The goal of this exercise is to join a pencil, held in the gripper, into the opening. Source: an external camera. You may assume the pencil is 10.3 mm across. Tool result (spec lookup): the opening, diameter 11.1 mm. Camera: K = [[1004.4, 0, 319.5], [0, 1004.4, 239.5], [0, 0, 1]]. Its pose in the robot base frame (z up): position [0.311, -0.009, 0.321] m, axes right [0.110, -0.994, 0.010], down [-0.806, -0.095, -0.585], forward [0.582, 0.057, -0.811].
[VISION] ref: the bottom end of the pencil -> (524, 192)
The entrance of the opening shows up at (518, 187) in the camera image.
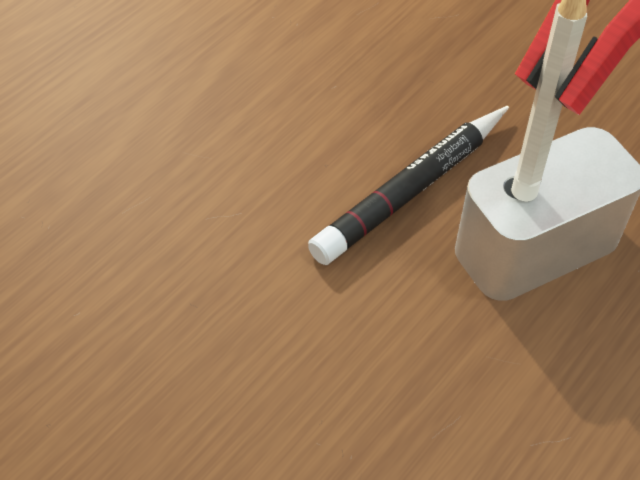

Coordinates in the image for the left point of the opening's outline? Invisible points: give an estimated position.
(504, 184)

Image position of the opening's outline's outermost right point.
(532, 191)

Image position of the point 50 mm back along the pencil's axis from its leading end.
(547, 105)

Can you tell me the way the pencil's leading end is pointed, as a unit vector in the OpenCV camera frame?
[0.01, 0.57, 0.82]

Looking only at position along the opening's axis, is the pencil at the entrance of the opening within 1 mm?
Yes

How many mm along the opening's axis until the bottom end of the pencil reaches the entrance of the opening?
0.3 mm

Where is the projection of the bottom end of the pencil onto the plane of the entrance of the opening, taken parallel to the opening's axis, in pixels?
(524, 192)

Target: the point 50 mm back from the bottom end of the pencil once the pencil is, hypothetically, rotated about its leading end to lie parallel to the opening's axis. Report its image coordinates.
(549, 103)

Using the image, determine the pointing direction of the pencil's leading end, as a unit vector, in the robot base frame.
[0.02, -0.02, -1.00]

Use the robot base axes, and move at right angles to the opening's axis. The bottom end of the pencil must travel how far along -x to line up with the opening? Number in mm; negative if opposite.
-2.3

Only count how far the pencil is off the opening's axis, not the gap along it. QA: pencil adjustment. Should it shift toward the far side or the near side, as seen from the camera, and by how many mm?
Far side, 1.8 mm

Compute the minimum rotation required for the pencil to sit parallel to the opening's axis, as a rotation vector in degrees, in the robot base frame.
[1, 1, 0]

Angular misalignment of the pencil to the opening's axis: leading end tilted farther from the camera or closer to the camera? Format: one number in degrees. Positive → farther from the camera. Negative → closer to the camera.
+1

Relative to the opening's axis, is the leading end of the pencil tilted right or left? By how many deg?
Right, 1°

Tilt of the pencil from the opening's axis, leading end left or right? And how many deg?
Right, 1°

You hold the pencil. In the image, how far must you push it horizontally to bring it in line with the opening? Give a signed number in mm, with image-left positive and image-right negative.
+2.8 mm
